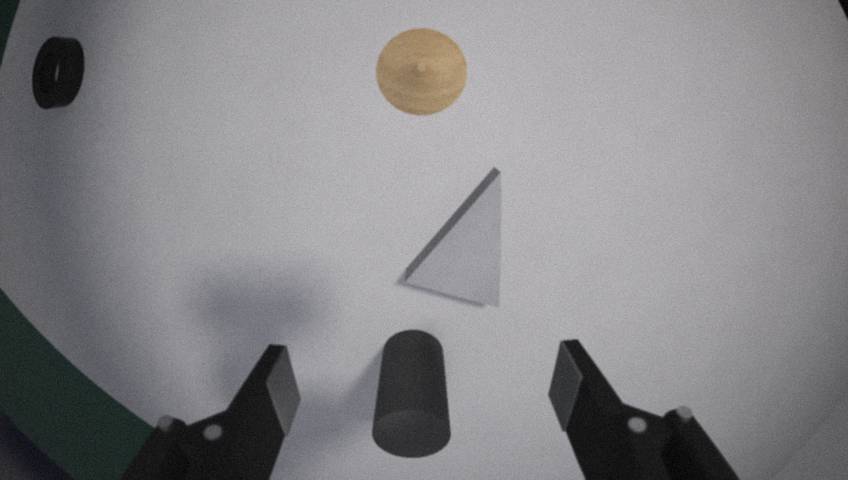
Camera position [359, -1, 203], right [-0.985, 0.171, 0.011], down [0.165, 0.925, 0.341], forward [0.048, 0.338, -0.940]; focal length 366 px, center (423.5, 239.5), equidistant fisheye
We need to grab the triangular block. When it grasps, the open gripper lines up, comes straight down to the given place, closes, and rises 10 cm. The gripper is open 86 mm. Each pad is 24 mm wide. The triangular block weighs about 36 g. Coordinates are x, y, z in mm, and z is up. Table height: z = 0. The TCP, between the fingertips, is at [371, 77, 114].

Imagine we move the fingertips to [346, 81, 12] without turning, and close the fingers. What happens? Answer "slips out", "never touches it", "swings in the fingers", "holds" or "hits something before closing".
holds
